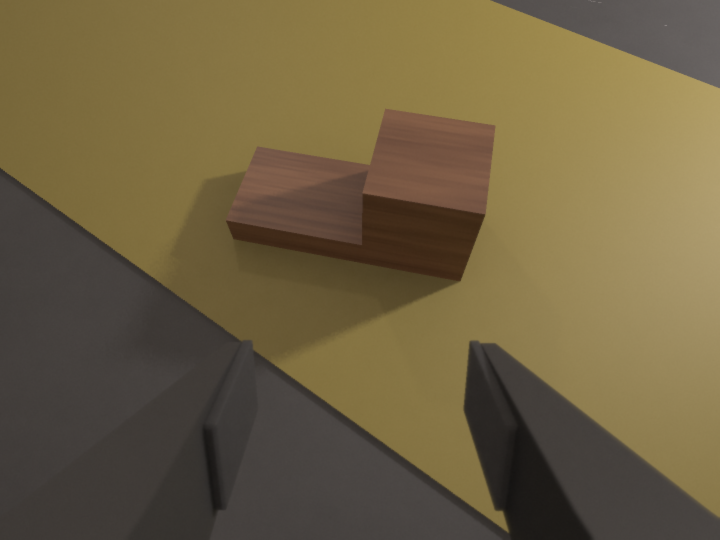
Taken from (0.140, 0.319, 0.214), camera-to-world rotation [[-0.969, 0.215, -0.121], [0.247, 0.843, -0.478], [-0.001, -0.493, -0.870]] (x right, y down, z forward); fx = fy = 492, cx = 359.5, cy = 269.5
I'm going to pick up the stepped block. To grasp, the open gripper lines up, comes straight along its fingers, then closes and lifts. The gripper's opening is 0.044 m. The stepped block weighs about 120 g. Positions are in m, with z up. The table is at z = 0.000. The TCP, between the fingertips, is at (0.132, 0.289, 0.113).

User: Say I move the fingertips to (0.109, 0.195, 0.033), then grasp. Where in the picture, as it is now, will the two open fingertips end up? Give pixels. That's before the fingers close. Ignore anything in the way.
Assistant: (310, 220) and (408, 220)

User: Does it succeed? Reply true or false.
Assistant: false
